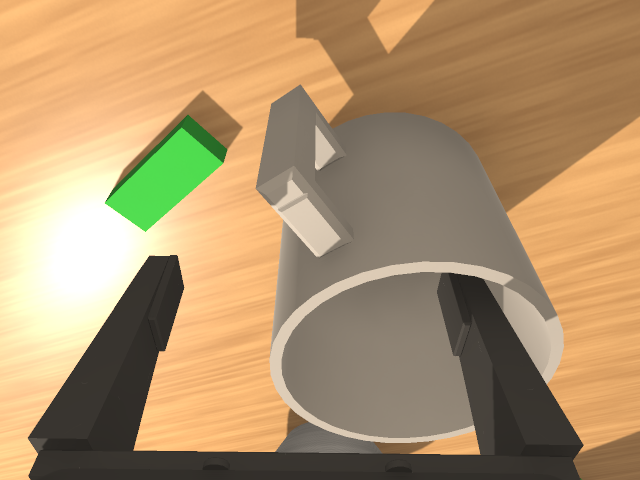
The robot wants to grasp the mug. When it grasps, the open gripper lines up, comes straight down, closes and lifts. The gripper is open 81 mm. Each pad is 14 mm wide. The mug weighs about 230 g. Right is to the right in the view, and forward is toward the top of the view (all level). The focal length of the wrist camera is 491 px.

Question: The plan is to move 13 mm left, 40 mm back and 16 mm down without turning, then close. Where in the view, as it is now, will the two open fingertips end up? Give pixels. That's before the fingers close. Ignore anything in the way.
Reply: (175, 319) and (383, 322)

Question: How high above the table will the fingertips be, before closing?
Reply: 47 mm

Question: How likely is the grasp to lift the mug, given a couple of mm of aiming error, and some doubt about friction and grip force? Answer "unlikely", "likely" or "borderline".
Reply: likely
